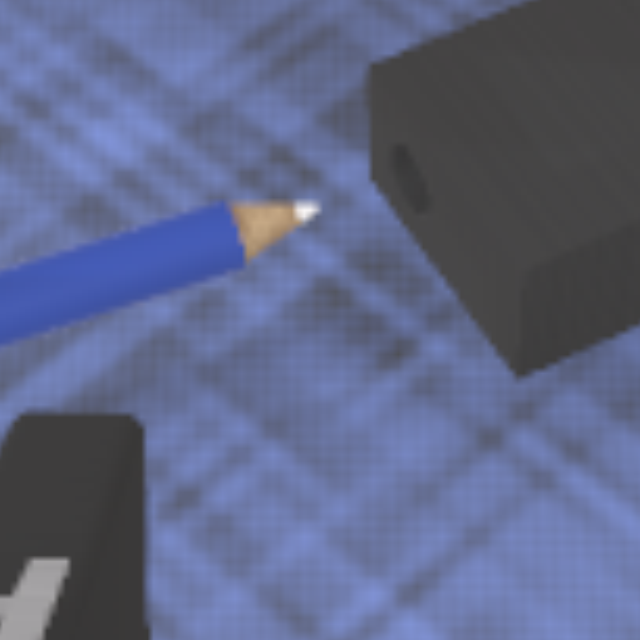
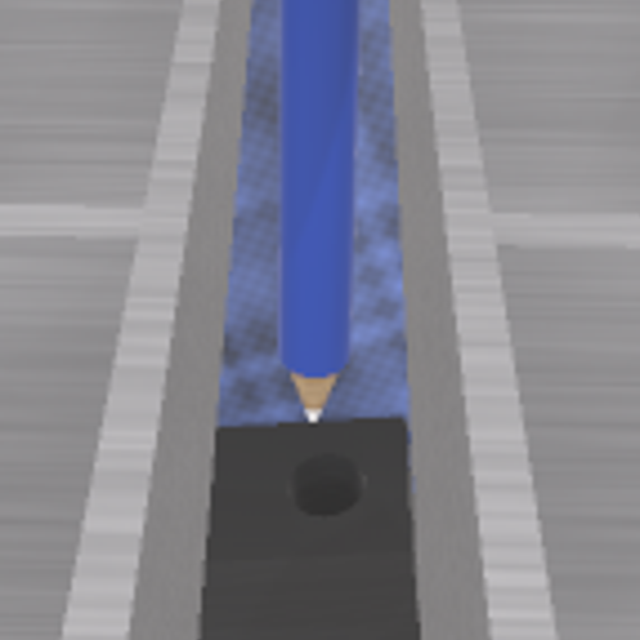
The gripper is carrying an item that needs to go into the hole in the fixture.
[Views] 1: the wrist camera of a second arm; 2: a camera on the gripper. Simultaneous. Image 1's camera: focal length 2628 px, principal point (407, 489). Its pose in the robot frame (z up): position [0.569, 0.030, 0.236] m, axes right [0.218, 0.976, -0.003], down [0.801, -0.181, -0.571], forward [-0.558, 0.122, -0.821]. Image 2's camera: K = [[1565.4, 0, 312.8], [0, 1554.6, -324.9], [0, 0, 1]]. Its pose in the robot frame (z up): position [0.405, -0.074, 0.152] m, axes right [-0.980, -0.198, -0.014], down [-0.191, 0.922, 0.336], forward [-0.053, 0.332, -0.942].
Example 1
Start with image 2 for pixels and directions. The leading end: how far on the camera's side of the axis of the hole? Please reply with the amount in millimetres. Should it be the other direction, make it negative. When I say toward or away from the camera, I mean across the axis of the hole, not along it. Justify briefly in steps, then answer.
Image 2: leading end at (313, 419), hole at (326, 484)
Image 1: leading end at (316, 208), hole at (409, 179)
Let g be the gap along the axis, d the offset away from image 2's camera, and s the offset to the right in image 2
s ≈ -0.6 mm
In image 2 it looks 6.6 mm out along the axis: 0.68 g + 0.73 d = 6.6
In image 1 it looks 10.7 mm out along the axis: 0.95 g + 0.23 d + 0.22 s = 10.7
Solving: g = 11.9 mm, d = -2.0 mm
=> +2.0
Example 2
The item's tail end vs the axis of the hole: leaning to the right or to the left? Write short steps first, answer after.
Leading end at (313, 419)
50 mm back along its center line: (320, 39)
If it were straight, that would be at (268, 37)
The difference has a component of 50.7 px to the right
At about 9.9 px/mm, that's 50.7 / 9.9 = 5.1 mm
Its tail end leans asin(5.1 / 50) = 6° that way, so its leading end points to the left
=> Right
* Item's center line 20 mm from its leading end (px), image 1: (146, 262)
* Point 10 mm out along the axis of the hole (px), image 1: (331, 212)
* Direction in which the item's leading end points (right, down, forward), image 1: [0.92, -0.32, 0.23]
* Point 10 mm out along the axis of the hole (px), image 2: (318, 417)
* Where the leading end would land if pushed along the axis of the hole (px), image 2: (323, 500)
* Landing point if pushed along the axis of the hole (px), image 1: (411, 168)
